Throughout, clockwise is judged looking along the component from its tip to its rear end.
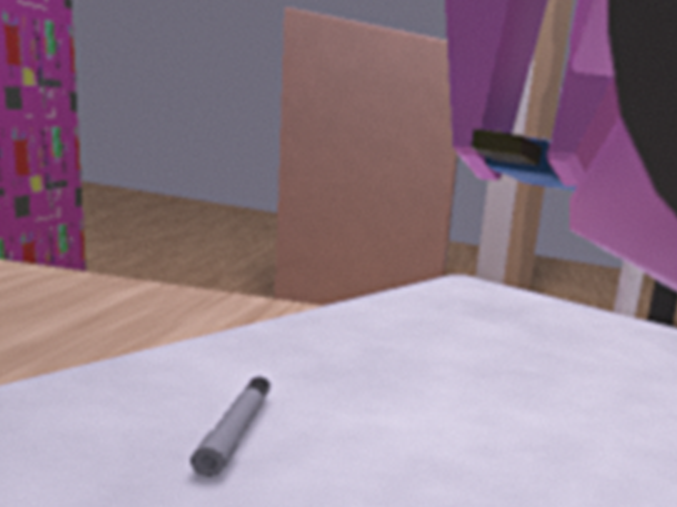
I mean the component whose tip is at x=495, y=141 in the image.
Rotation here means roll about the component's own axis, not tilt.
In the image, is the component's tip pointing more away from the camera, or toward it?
toward
